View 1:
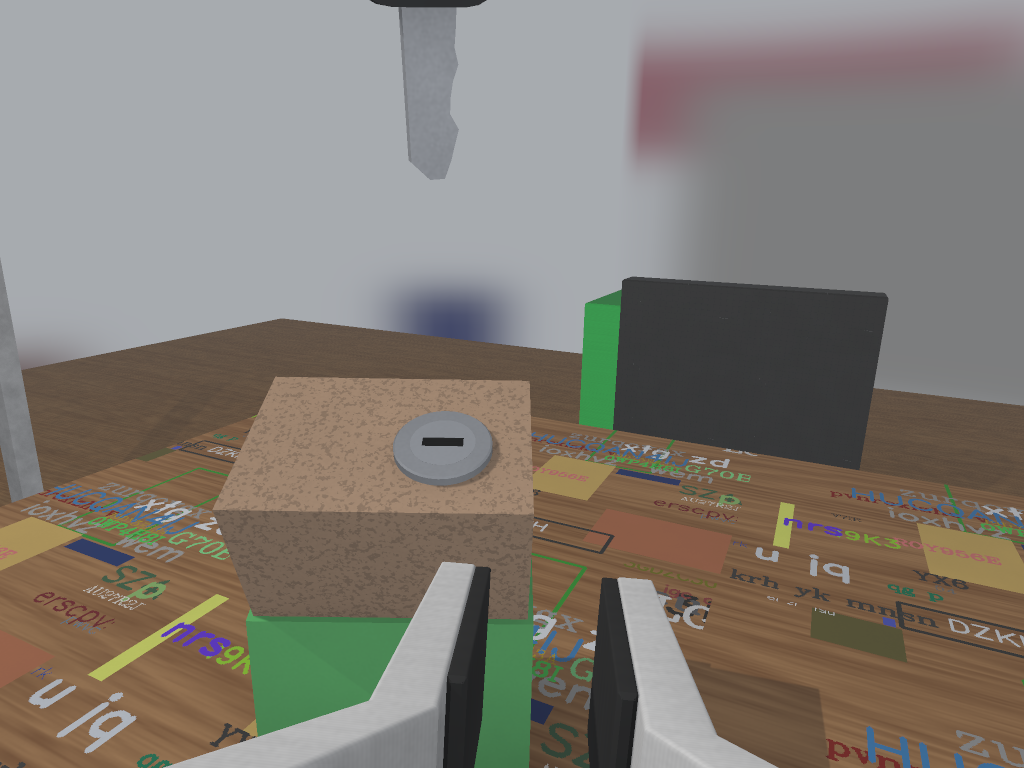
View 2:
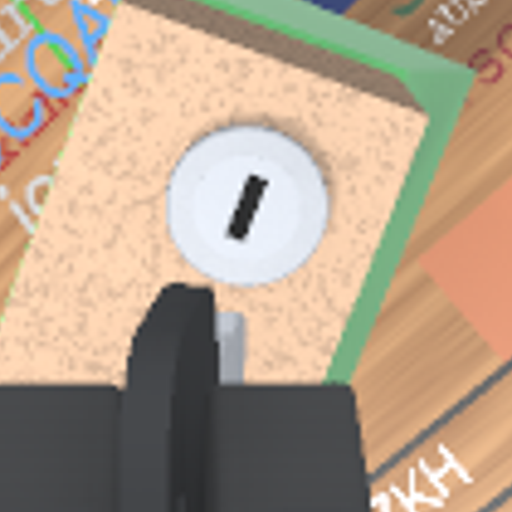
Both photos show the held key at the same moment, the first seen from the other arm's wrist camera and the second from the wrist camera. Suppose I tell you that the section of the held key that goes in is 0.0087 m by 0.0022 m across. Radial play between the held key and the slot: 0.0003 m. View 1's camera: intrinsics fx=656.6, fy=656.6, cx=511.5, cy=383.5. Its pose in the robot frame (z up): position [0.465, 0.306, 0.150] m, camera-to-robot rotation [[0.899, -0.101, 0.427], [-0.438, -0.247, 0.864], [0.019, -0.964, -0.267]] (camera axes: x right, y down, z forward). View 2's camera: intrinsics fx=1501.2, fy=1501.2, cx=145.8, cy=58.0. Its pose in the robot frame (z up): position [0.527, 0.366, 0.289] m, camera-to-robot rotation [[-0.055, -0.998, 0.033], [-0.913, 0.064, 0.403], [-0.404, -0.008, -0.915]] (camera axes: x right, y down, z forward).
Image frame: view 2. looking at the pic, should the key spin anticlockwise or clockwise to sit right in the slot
clockwise

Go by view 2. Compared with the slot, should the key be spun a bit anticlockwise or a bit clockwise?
clockwise

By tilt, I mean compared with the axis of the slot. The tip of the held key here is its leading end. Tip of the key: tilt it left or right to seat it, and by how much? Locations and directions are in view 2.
Left by 7°

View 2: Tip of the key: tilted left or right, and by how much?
Right by 7°

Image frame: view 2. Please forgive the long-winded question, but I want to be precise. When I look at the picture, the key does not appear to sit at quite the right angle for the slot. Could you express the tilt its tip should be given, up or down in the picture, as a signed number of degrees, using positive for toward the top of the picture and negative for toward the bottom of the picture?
+2°

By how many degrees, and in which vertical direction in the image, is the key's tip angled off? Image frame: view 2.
2° down

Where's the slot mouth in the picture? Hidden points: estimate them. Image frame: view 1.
(442, 441)

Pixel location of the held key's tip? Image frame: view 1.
(435, 177)

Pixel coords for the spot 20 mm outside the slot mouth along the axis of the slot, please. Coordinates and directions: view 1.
(438, 370)

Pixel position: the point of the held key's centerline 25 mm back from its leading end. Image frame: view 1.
(428, 10)

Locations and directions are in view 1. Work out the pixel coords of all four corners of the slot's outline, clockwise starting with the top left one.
(422, 437), (463, 438), (463, 446), (421, 445)

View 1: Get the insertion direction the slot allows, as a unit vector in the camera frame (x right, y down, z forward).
[-0.02, 0.79, 0.61]

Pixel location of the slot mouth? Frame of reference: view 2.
(246, 208)

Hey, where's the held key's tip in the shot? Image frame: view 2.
(235, 331)

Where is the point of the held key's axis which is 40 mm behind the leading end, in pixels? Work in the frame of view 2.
(169, 488)

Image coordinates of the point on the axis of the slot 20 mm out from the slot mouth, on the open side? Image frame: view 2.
(249, 246)

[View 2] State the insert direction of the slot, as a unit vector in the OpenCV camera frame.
[0.05, -0.14, 0.99]

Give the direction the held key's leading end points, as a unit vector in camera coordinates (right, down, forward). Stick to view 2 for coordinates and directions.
[0.17, -0.10, 0.98]

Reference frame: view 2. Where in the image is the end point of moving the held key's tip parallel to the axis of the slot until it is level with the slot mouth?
(232, 192)

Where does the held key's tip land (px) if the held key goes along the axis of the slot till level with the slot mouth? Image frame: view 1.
(449, 434)

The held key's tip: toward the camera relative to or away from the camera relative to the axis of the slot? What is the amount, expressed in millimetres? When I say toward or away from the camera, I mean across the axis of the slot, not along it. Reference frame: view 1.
away, 2.4 mm

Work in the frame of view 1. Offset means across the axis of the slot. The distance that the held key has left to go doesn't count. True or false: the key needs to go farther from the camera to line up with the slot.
False
